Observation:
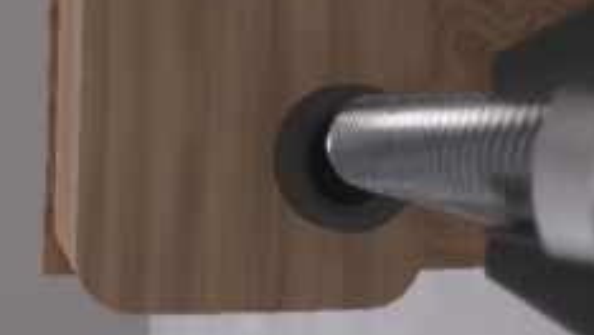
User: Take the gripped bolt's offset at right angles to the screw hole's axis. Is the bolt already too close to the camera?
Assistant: Yes

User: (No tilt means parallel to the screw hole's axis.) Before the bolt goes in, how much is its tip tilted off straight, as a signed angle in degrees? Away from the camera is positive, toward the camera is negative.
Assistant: +2°

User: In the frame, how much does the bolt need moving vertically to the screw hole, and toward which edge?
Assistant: 3 mm, toward the bottom edge

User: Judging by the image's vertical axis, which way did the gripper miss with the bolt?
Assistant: Up
